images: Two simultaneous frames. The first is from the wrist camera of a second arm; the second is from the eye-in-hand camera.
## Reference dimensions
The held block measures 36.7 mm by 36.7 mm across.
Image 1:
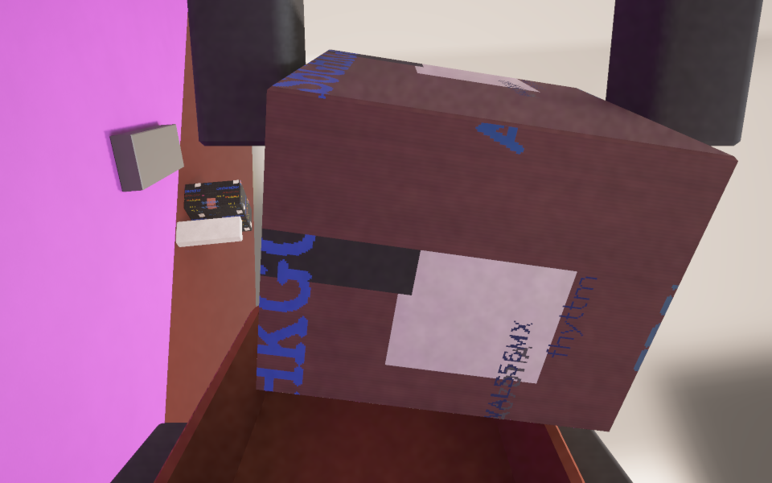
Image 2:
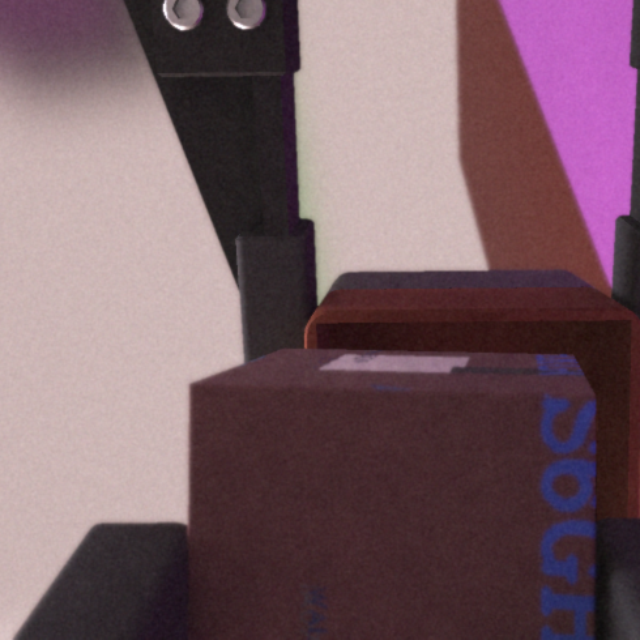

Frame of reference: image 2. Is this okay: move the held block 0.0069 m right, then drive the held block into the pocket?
Not yet. Swing the held block's tail end 7° right and 8° farther from the camera, pivoting on its leading end. Then make that move, and push it straight in.
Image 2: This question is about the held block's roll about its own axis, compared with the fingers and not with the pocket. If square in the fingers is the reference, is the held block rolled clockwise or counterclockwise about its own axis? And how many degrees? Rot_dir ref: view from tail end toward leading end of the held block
clockwise, 1°
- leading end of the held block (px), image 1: (424,311)
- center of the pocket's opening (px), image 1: (373,372)
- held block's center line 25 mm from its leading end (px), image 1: (463,130)
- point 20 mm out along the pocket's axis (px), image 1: (372,243)
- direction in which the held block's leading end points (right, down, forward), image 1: [-0.14, 0.89, 0.43]
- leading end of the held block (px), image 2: (424,497)
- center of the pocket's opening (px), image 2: (473,473)
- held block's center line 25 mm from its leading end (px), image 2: (391,576)
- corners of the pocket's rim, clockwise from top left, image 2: (316,323), (631,320), (625,618), (322,620)
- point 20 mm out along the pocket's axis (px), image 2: (488,541)
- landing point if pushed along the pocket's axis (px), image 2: (422,465)
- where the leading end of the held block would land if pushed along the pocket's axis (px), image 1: (423,377)
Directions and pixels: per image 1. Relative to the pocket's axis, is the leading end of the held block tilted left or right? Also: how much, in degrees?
left, 8°
